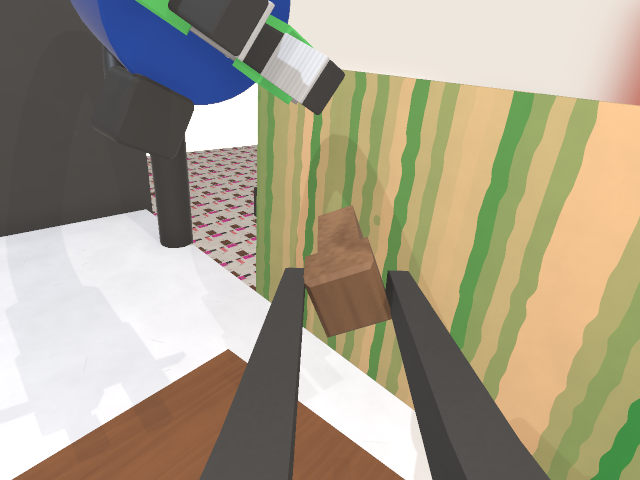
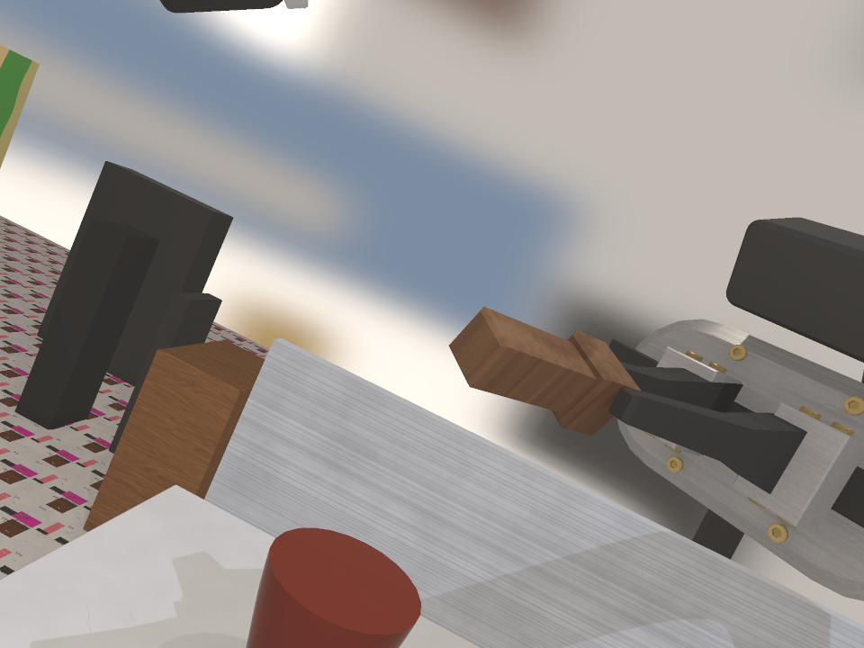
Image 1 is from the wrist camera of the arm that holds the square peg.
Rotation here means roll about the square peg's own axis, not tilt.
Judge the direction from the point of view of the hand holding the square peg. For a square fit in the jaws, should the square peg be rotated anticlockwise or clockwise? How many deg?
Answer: Clockwise, 21°
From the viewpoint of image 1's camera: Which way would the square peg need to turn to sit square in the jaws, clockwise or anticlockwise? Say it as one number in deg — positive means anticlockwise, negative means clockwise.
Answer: -21
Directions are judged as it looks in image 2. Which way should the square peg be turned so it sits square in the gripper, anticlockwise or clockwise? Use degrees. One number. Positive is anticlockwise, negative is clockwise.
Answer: 21
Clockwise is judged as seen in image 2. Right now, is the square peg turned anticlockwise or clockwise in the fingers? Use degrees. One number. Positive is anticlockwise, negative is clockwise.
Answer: -21
